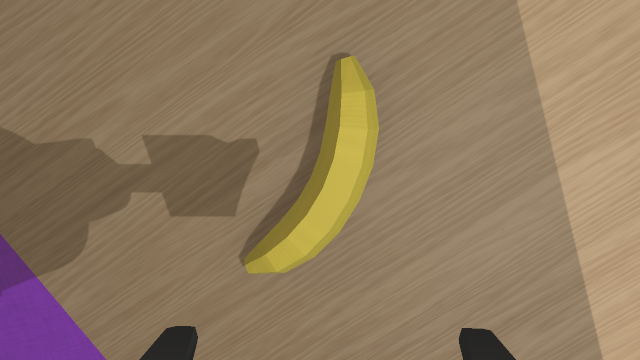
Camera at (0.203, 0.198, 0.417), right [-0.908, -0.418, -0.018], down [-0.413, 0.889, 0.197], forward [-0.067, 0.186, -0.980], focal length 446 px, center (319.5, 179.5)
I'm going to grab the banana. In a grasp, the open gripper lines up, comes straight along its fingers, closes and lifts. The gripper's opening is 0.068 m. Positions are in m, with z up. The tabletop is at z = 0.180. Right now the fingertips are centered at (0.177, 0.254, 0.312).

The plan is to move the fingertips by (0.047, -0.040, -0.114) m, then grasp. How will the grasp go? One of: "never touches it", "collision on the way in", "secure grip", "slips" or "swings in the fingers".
collision on the way in

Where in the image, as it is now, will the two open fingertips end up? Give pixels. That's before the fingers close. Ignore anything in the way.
(204, 102) and (344, 102)
